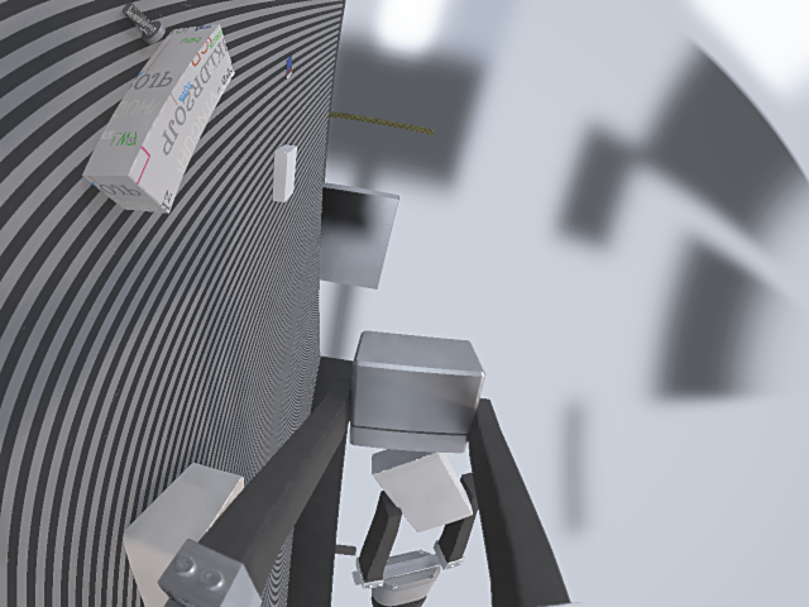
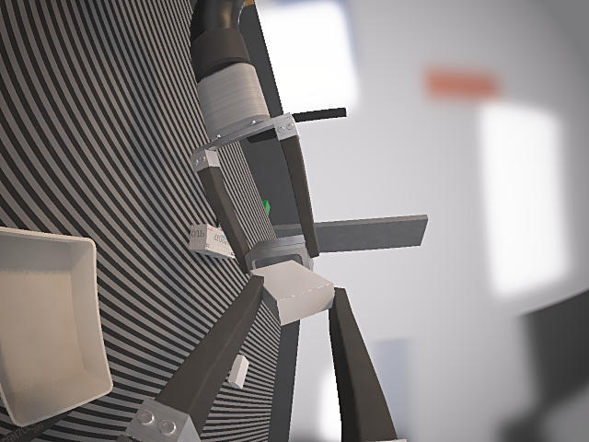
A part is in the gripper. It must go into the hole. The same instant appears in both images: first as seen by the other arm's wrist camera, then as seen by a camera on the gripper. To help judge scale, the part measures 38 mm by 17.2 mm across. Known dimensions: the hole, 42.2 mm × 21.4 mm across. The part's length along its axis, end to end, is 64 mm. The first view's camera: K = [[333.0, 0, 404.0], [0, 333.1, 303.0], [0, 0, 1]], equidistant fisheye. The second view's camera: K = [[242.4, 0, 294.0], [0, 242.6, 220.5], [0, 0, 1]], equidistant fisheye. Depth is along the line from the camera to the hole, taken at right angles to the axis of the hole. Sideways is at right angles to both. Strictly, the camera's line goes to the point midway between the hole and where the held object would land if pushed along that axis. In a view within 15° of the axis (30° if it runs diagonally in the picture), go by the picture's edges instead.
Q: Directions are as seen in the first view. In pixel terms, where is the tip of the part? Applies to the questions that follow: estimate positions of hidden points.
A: [402, 453]
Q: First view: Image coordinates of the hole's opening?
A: [407, 427]
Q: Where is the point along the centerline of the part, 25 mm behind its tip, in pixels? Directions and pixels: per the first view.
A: [420, 480]
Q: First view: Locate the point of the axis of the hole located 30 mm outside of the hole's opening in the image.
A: [401, 466]
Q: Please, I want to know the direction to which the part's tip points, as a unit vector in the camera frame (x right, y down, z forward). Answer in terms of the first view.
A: [-0.41, -0.87, -0.27]
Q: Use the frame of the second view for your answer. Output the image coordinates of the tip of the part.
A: [273, 274]
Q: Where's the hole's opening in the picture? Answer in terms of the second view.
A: [278, 269]
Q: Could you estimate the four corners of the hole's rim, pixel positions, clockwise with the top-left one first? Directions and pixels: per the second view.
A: [253, 261], [299, 255], [303, 277], [258, 282]
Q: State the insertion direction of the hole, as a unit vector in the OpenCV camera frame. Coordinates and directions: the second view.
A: [0.11, -0.20, 0.97]
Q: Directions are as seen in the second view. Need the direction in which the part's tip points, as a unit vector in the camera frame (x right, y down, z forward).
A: [-0.40, -0.08, 0.91]
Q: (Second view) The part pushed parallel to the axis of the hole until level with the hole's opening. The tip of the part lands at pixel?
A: [276, 267]
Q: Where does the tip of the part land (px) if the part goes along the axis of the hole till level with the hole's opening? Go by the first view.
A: [406, 430]
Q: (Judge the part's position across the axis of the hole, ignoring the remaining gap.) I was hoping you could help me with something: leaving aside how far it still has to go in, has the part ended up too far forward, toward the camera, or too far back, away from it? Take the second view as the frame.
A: forward
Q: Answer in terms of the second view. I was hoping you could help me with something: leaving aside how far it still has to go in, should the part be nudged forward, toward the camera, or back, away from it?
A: back
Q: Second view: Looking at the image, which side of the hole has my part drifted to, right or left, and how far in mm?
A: Left, 1.9 mm
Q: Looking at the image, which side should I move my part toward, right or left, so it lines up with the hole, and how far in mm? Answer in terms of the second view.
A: Right, 1.9 mm
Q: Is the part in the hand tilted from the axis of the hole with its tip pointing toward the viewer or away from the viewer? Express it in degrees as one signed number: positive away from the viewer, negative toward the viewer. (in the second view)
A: +19
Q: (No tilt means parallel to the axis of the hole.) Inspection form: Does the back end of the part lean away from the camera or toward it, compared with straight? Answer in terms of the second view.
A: The back end leans 19° toward the camera.
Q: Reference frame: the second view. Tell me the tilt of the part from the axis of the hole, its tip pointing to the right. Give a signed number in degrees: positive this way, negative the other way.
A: -25
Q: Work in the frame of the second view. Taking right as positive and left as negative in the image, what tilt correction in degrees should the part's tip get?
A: 25°
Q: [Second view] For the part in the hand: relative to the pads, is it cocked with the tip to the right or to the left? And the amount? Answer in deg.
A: 27 degrees left
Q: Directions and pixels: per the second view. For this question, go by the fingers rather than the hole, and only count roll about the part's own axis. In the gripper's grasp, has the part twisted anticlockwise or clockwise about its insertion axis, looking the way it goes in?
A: Anticlockwise
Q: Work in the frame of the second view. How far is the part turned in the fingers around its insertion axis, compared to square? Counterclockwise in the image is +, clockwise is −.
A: 17°
